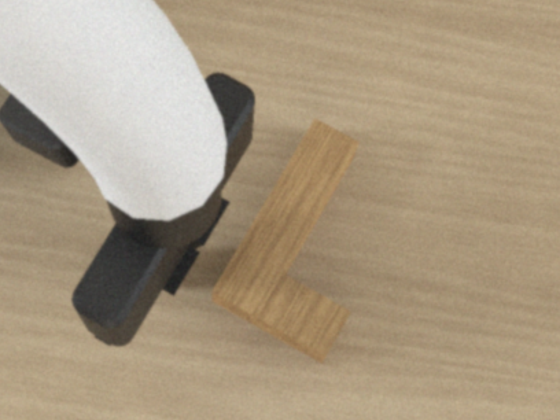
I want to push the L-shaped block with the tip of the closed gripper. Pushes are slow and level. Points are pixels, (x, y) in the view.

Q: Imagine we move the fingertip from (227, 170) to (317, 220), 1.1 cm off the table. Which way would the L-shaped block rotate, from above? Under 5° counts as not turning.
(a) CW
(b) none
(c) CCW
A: a
